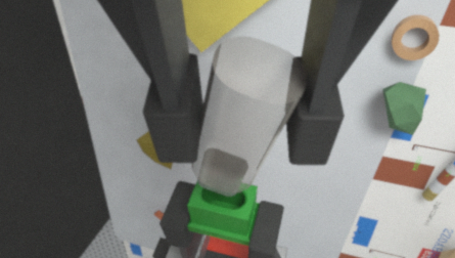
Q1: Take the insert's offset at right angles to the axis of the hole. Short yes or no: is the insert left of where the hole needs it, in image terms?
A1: Yes
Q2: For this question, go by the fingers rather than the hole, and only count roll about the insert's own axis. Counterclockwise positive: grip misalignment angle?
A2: -15°
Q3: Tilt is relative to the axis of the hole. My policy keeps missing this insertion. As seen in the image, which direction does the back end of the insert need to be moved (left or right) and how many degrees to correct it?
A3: Left, 12 degrees
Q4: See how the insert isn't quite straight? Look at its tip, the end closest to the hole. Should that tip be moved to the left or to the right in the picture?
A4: Right
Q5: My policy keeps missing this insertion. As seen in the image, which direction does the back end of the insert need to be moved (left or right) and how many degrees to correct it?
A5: Left, 12 degrees
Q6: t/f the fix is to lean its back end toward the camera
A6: false
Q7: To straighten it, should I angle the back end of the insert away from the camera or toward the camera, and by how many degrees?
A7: Away from the camera, 5 degrees
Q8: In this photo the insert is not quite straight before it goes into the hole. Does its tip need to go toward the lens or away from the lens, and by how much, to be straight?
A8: Toward the lens, 5°
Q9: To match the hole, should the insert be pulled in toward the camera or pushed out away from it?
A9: Pulled in
